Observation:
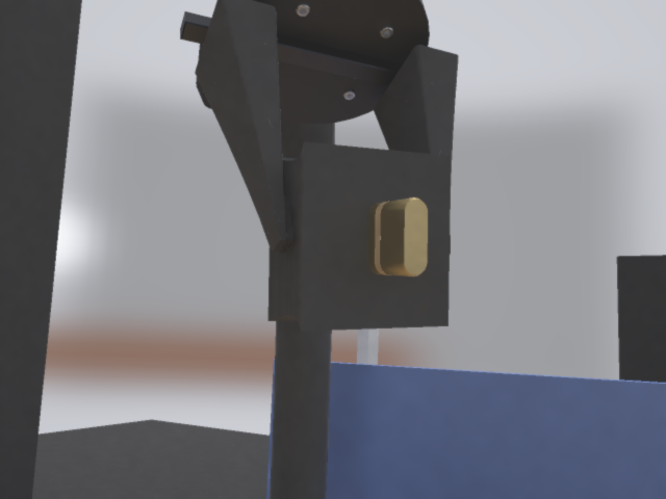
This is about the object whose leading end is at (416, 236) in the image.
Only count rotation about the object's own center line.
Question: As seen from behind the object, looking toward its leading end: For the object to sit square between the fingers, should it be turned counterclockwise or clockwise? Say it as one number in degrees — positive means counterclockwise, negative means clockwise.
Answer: 4
